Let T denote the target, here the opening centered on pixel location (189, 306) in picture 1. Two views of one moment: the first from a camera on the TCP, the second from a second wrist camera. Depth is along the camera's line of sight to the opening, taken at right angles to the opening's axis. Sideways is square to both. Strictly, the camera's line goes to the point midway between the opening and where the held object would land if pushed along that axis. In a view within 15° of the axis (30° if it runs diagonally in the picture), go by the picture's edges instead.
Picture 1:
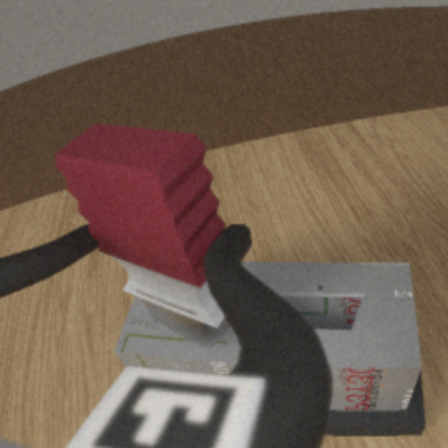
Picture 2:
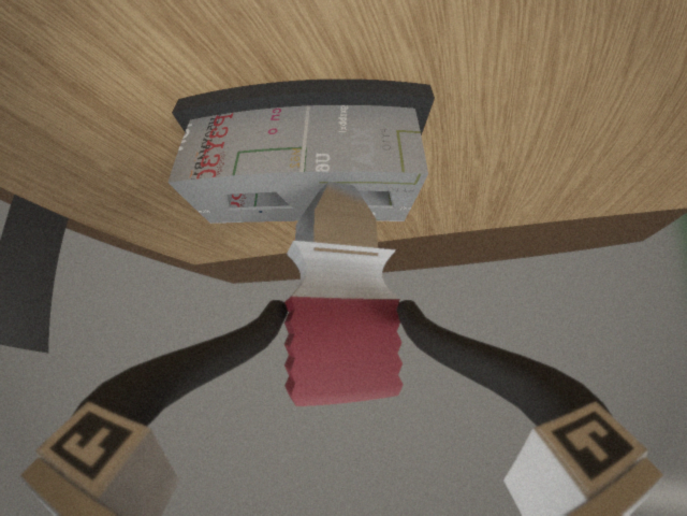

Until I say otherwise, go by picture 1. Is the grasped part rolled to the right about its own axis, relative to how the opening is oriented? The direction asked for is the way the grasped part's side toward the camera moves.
no
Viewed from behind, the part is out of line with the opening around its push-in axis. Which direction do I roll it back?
Counterclockwise
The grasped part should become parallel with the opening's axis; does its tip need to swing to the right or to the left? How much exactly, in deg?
left, 1°
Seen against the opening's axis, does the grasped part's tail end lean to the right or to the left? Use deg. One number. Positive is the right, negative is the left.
-1
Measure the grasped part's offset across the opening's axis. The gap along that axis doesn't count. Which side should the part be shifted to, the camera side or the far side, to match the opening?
The far side, 20.1 mm.
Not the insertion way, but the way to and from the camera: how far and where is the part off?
20.1 mm too close to the camera
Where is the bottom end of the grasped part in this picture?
(202,337)
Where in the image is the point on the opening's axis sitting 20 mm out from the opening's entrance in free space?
(176,275)
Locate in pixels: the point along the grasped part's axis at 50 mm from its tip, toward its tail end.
(161,249)
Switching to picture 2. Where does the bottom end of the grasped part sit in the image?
(339,187)
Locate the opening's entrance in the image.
(360,199)
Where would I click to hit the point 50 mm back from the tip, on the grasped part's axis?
(341,300)
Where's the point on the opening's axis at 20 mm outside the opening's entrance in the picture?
(361,236)
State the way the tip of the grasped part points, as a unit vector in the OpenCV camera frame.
[-0.02, -0.95, 0.30]
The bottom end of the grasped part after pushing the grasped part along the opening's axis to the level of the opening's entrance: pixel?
(339,182)
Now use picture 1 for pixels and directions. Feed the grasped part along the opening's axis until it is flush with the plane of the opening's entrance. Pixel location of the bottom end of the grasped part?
(204,341)
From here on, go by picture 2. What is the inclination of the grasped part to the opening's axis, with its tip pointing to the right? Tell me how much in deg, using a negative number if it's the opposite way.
-1
